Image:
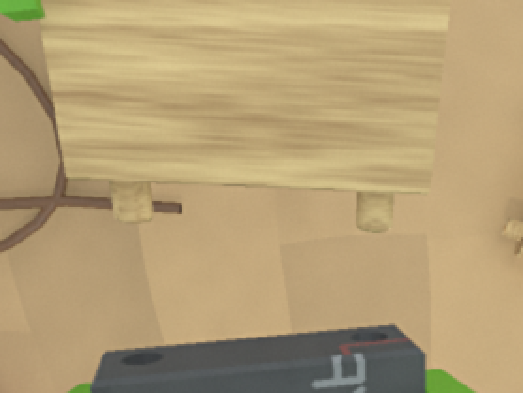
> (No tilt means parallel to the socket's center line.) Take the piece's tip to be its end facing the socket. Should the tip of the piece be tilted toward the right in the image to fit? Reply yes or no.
yes
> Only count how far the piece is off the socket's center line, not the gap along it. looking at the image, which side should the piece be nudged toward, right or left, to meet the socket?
left
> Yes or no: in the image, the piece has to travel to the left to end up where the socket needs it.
Yes
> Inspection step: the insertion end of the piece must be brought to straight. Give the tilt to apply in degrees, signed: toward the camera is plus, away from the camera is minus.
8.1°
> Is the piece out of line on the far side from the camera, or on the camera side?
On the far side from the camera, 4 mm.
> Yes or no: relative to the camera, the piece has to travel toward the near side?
Yes
